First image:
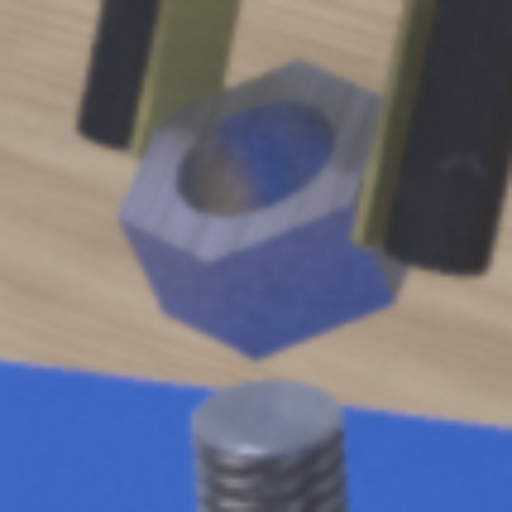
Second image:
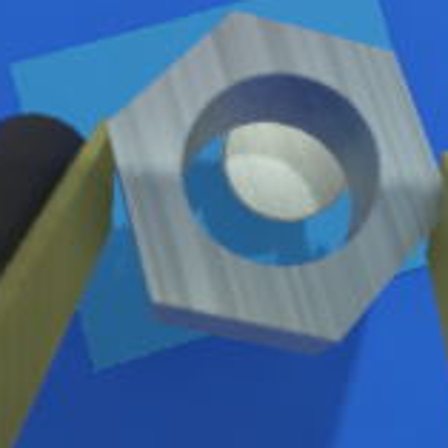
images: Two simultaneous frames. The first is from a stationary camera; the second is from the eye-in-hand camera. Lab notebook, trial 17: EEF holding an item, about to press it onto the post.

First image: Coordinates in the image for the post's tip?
(266, 413)

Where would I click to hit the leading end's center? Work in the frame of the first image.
(301, 260)

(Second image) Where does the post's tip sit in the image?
(289, 155)

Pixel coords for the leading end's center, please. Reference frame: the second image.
(266, 204)

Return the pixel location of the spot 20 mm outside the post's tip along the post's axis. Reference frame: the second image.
(294, 167)

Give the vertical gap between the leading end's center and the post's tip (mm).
16.2

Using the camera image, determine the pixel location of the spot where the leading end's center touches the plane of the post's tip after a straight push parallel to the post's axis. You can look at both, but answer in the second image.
(267, 188)

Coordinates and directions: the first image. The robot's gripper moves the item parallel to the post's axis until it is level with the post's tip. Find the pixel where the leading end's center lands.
(309, 404)

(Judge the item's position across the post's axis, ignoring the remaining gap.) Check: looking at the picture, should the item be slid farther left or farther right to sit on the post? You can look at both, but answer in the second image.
Farther right

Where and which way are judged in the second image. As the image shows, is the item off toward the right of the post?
No

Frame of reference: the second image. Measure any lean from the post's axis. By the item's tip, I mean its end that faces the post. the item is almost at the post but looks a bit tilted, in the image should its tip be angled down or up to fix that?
its tip should be angled up.

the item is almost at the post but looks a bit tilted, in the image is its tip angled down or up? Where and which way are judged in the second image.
its tip is angled down.

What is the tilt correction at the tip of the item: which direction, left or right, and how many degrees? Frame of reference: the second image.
Right, 6°

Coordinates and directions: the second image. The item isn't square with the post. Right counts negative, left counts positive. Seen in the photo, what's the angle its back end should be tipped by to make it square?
6°

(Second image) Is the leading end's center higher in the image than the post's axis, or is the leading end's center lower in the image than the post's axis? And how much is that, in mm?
3.8 mm lower

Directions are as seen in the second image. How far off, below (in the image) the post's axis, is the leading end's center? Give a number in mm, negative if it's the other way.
+3.8

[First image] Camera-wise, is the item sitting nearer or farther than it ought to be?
farther

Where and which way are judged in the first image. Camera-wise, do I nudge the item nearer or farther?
nearer
